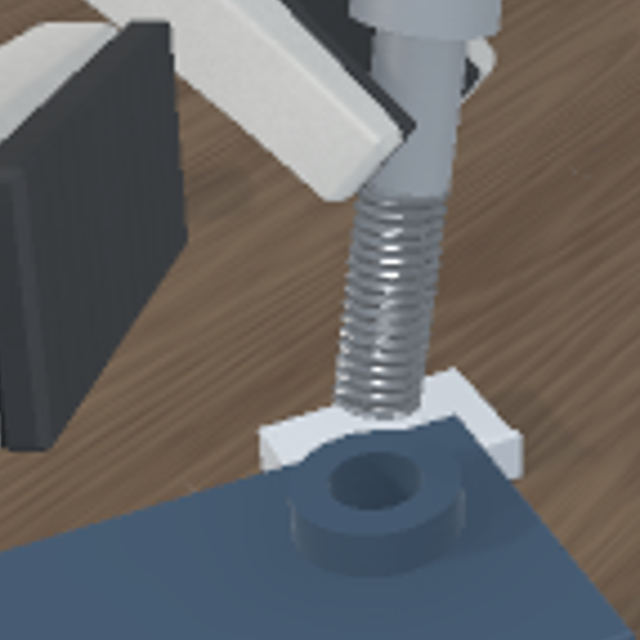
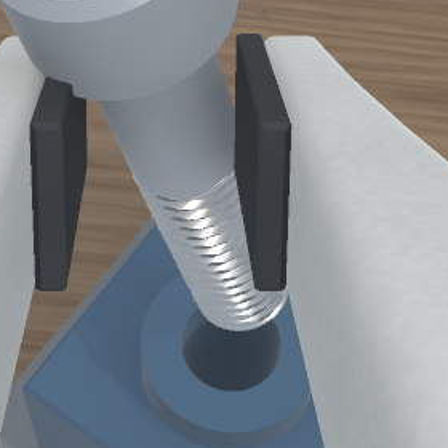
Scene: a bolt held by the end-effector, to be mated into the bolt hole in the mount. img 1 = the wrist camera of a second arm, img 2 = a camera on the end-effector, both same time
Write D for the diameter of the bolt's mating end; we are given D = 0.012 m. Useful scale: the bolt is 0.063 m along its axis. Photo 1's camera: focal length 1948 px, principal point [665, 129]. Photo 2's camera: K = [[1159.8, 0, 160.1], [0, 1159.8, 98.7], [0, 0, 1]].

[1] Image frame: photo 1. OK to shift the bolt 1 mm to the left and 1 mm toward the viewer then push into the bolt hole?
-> Not yet. That move goes the wrong way. Tilt the bolt's back end 9 degrees to the left and 10 degrees toward the viewer, pivoting on its tip. Shift the bolt 1 mm to the left and 1 mm away from the viewer. Then slide it straight in.
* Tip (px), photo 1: [376, 402]
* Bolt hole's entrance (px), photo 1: [375, 480]
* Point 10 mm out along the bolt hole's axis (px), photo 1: [371, 419]
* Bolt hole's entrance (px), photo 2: [230, 343]
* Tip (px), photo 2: [242, 287]
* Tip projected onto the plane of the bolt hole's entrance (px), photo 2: [236, 332]
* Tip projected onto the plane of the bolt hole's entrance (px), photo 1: [381, 486]
